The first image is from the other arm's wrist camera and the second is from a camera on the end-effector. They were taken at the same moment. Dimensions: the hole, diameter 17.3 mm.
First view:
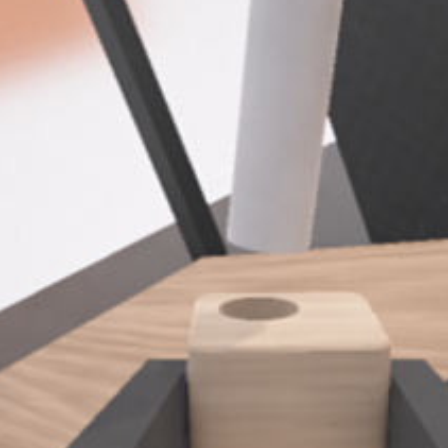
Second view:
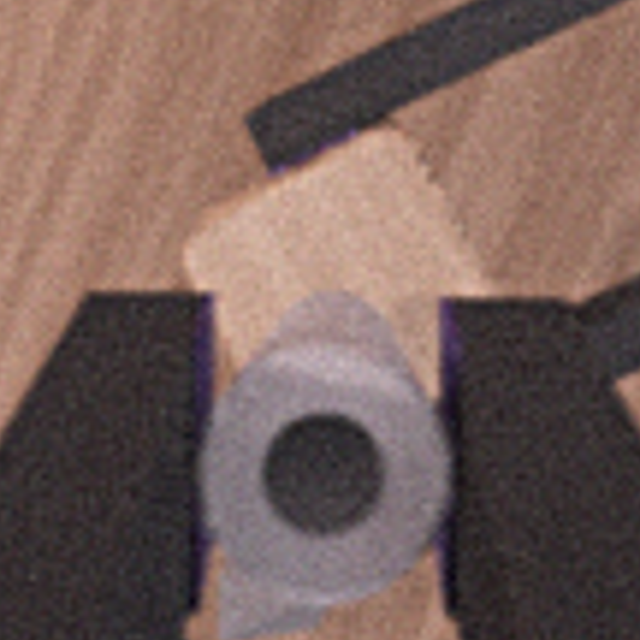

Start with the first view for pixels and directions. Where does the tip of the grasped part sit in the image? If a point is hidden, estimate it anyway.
x=268, y=241
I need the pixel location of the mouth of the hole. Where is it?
x=259, y=308
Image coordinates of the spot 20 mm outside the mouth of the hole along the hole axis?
x=259, y=214
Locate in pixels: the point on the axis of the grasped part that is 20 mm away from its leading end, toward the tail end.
x=279, y=143
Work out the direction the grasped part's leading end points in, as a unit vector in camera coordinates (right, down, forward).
[-0.12, 0.94, 0.31]
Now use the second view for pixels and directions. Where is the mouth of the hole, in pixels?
x=333, y=349
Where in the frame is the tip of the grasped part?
x=332, y=353
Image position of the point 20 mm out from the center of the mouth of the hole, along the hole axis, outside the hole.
x=332, y=376
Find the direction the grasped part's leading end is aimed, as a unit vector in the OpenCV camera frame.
[0.00, 0.08, 1.00]
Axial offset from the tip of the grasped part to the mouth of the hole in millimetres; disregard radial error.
14.6 mm
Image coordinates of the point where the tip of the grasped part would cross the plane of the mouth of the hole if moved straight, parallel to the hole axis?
x=332, y=334
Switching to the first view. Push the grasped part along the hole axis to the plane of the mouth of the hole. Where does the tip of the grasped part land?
x=268, y=309
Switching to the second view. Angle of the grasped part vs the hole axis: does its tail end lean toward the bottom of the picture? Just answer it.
No
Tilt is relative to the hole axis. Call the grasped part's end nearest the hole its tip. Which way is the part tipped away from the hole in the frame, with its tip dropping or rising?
dropping
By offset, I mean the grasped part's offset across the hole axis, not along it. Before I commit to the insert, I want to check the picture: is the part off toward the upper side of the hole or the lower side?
It's off toward the upper side in the picture.
